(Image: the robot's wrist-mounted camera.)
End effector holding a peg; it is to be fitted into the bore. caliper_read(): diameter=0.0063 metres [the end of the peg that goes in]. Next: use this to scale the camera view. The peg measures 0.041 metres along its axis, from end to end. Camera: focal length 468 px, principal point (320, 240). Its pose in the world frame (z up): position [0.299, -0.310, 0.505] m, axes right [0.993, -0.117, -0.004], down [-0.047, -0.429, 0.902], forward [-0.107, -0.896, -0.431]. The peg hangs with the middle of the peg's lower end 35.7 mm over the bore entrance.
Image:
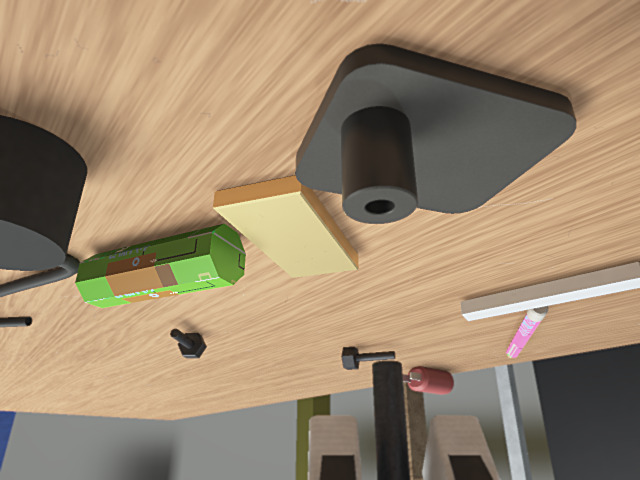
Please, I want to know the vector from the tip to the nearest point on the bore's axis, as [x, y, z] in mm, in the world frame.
[0.4, 3.3, 0.0]
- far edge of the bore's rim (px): (380, 214)
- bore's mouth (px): (379, 207)
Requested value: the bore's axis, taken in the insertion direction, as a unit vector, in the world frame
[0.00, 0.00, -1.00]
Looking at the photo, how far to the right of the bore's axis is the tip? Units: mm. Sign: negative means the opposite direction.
-0.5
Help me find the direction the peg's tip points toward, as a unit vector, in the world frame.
[0.00, 0.01, -1.00]
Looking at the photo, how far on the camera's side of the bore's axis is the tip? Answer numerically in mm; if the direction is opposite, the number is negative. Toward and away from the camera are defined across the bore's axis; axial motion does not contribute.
-3.3
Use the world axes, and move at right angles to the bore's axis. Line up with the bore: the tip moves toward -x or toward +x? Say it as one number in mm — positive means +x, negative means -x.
0.4
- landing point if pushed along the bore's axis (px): (378, 214)
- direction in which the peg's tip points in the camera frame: [0.00, -0.90, 0.43]
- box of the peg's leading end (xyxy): [371, 360, 401, 365]
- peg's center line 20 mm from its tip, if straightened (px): (392, 468)
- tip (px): (386, 363)
